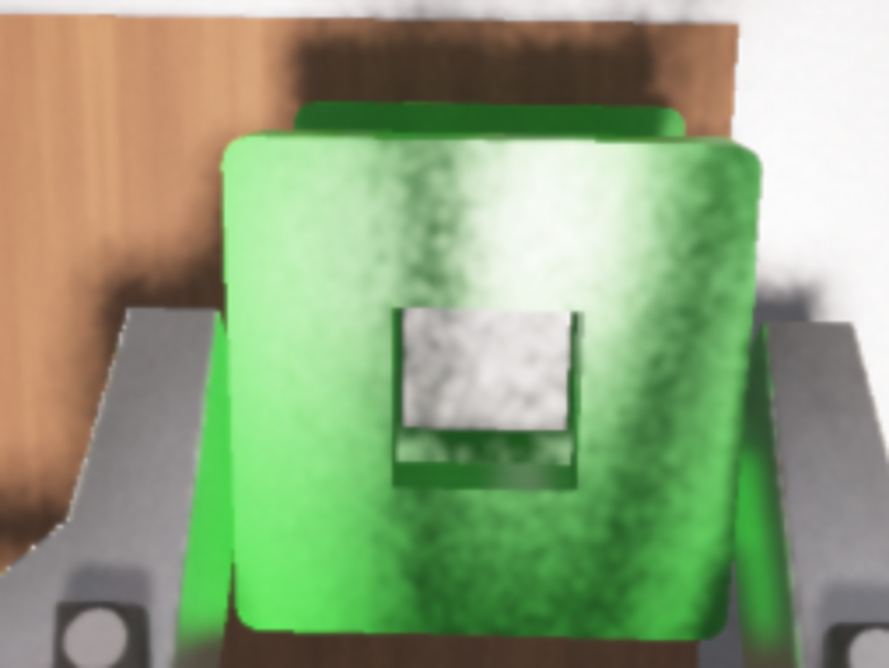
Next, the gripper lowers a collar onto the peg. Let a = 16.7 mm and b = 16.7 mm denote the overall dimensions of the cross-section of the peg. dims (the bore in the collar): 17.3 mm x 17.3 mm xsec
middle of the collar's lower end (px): (485, 379)
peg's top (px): (486, 349)
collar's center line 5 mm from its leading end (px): (486, 393)
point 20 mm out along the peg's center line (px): (487, 396)
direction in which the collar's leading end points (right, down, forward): [0.03, -0.27, 0.96]
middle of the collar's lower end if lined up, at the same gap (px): (486, 362)
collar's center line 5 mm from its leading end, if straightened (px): (486, 391)
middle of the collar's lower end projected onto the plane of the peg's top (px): (485, 365)

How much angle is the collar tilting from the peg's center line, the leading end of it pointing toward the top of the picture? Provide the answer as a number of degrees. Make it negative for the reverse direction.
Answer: +2

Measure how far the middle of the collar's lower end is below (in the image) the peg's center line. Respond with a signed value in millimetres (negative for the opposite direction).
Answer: +1.7

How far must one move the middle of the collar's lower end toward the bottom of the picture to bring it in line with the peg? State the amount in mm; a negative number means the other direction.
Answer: -1.7
